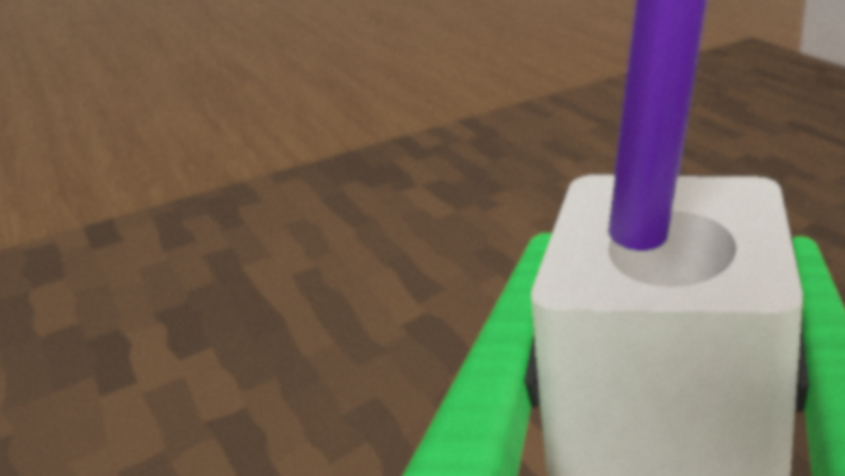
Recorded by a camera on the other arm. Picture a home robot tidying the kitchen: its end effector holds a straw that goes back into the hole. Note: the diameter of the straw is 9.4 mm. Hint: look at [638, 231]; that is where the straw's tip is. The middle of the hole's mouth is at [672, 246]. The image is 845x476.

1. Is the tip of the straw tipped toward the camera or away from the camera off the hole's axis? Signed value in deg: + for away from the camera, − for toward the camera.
3
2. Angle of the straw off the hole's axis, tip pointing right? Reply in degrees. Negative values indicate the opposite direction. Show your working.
Tip at [638, 231]
30 mm back along its center line: [664, 49]
If it were straight, that would be at [633, 44]
The difference has a component of 30.5 px right
At about 7.26 px/mm, that's 30.5 / 7.26 = 4.2 mm
Its tail end leans asin(4.2 / 30) = 8° that way, so its tip points left
Answer: -8
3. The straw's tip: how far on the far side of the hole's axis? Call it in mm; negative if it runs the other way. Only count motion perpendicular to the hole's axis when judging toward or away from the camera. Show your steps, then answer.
Tip at [638, 231], hole at [672, 246]
Gap along the axis ≈ 0.8 mm
Pushed straight in, it lands at [638, 236]
Its miss has a component of 10.3 px away from the camera
Scale that way ≈ 3.81 px/mm
Offset = 10.3 / 3.81 = 2.7 mm
Answer: 2.7
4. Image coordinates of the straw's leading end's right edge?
[668, 234]
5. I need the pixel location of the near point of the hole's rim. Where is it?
[674, 286]
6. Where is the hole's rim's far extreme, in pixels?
[670, 211]
